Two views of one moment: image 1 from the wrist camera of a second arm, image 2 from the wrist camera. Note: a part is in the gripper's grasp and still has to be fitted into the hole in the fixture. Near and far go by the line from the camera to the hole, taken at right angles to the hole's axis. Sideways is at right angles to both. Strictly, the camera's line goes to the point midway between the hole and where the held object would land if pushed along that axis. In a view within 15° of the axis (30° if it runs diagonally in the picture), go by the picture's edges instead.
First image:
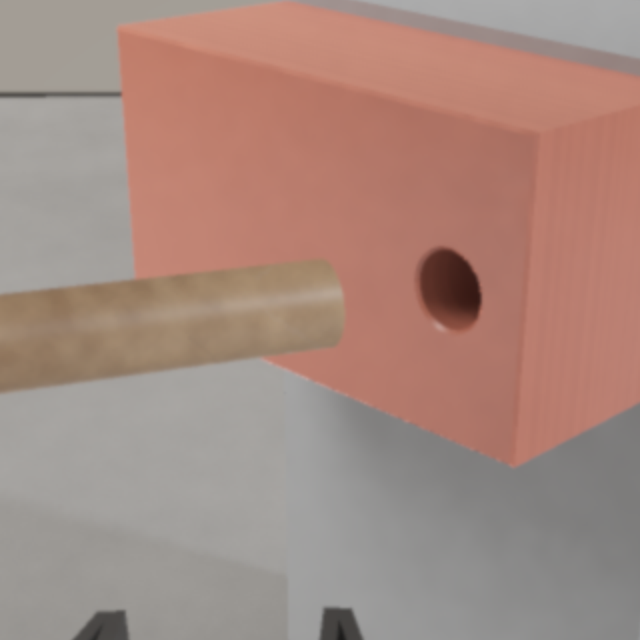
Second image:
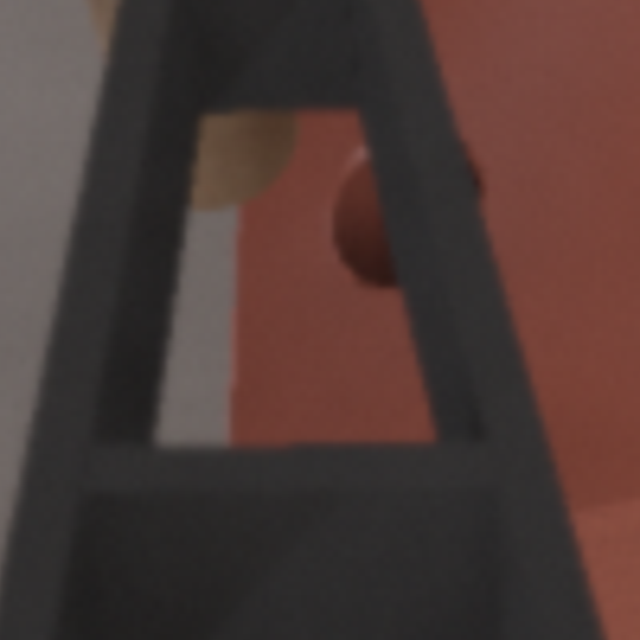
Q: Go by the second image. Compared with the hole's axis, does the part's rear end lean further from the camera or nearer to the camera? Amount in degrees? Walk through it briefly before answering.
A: Tip at [213, 130]
10 mm back along its center line: [191, 36]
If it were straight, that would be at [117, 40]
The difference has a component of 41.7 px nearer to the camera
At about 16.55 px/mm, that's 41.7 / 16.55 = 2.5 mm
Its rear end leans asin(2.5 / 10) = 14° that way, so its tip points further from the camera
Answer: 14° nearer
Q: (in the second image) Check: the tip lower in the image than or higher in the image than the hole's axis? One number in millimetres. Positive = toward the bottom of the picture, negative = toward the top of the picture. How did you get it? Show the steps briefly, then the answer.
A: Tip at [213, 130], hole at [403, 207]
Gap along the axis ≈ 19.5 mm
Pushed straight in, it lands at [378, 284]
Its miss has a component of 73.2 px toward the bottom of the picture
Scale that way ≈ 19.29 px/mm
Offset = 73.2 / 19.29 = 3.8 mm
Answer: 3.8
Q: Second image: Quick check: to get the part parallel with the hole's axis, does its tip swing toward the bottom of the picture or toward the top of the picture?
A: up
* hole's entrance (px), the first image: [447, 291]
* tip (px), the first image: [326, 303]
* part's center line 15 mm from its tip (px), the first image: [173, 322]
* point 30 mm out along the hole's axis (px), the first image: [233, 370]
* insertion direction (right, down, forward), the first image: [0.66, -0.36, 0.66]
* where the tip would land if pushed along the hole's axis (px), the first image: [459, 256]
